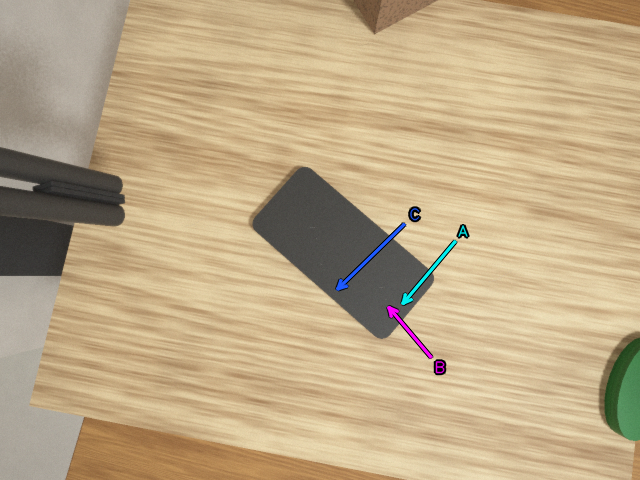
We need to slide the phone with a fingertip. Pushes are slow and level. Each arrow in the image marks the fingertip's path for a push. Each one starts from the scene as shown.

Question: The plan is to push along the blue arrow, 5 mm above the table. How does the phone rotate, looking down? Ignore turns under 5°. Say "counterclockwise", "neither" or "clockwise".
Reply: clockwise

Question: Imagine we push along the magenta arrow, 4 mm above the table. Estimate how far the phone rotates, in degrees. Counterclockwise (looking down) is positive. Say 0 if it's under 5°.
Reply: 0
